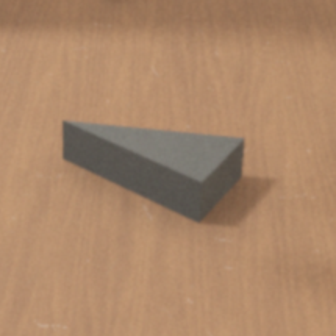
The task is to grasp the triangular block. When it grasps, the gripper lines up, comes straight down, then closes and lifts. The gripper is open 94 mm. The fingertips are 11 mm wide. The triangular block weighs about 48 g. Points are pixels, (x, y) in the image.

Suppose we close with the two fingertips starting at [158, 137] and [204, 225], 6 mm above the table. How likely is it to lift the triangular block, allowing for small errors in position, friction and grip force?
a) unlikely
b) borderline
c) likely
c
